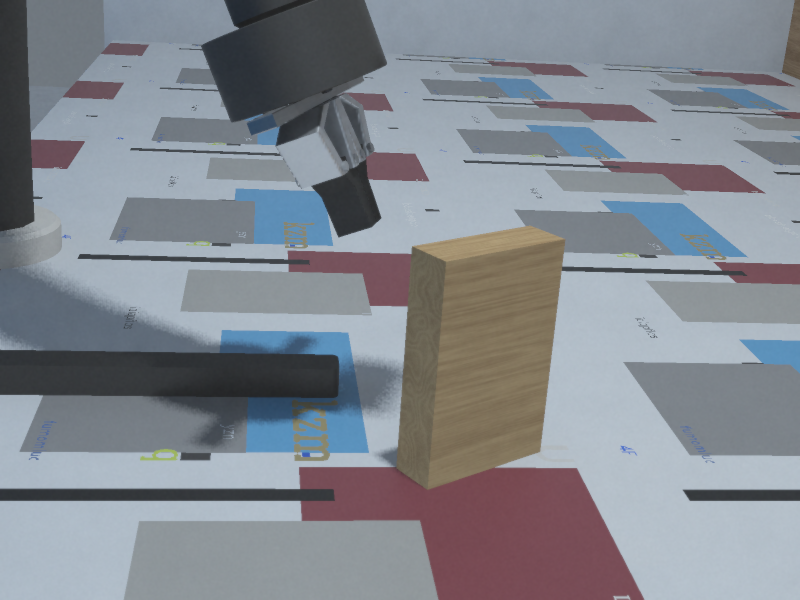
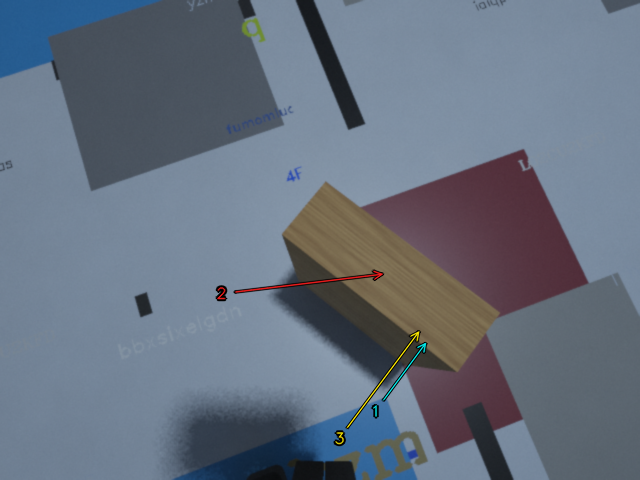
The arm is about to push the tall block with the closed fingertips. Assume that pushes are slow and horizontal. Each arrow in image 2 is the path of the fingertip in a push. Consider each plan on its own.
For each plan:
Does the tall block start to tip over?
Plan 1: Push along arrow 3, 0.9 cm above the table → No
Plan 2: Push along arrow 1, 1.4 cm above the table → No
